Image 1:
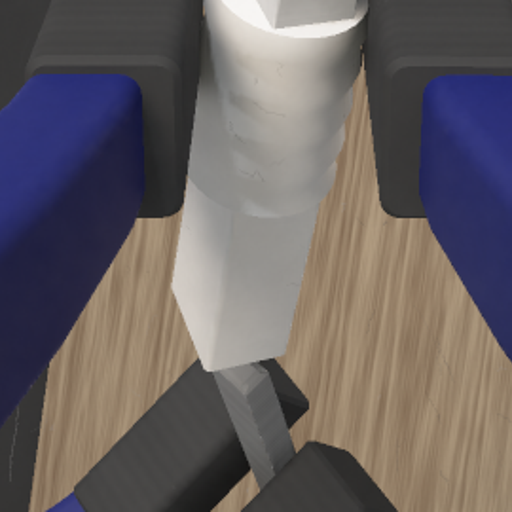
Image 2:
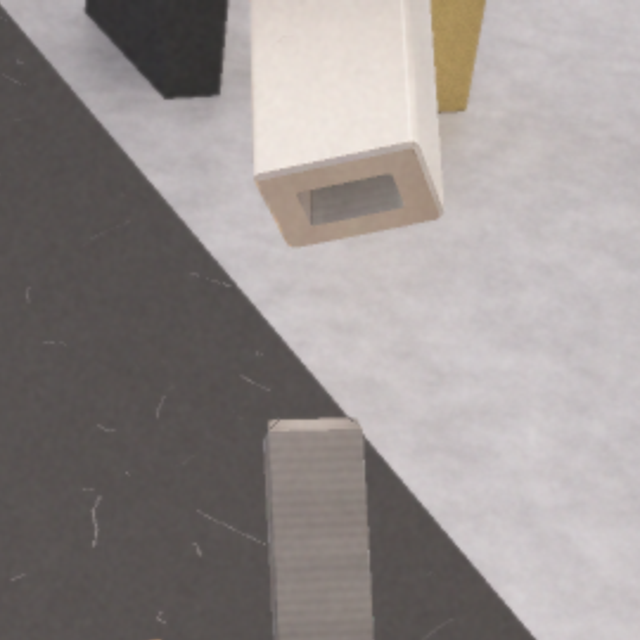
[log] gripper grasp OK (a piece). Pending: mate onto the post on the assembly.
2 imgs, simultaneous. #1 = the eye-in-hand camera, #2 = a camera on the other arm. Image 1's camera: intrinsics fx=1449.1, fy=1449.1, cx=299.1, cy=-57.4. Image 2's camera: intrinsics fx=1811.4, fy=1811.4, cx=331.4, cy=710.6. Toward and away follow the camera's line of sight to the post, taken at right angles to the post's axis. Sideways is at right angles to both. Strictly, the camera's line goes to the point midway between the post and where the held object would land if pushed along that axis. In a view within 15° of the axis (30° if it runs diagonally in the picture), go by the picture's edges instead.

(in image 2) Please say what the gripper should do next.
Swing the piece's rear end 20.5° towards the camera, pivoting on its leading end. Twist it 22.4° counterclockwise, as seen from its rear end. Shift the piece 3.2 mm left. Then guide it straight on.
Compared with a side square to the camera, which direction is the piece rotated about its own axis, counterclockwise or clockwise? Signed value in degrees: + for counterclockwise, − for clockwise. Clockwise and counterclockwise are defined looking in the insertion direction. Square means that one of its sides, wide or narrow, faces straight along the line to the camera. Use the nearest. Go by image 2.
-13.8
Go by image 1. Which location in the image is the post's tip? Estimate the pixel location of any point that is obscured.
(236, 362)
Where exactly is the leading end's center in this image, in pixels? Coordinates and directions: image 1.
(227, 320)
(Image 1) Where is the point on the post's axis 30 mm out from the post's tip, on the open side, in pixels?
(176, 201)
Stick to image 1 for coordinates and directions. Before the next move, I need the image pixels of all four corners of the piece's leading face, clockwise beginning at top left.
(169, 285), (247, 269), (286, 356), (205, 375)
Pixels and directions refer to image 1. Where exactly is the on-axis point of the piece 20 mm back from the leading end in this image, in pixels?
(256, 166)
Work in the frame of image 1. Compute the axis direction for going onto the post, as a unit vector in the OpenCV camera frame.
[0.14, 0.67, 0.73]
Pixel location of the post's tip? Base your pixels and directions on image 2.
(311, 421)
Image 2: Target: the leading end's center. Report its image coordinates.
(350, 200)
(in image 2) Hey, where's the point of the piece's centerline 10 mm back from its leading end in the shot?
(344, 72)
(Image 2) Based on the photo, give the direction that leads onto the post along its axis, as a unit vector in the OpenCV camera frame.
[0.05, 1.00, -0.02]
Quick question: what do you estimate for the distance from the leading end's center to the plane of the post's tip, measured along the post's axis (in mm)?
13.7
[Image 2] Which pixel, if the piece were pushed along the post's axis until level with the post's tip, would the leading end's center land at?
(362, 417)
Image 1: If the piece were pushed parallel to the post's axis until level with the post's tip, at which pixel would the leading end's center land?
(251, 386)
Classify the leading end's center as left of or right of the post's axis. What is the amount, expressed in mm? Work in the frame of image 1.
0.6 mm right
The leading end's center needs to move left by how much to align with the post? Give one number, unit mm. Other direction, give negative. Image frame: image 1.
0.6
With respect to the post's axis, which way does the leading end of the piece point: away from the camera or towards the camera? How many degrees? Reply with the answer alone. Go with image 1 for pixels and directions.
5.1° towards
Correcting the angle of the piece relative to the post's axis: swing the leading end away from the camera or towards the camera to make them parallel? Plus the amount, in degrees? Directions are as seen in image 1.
5.1° away
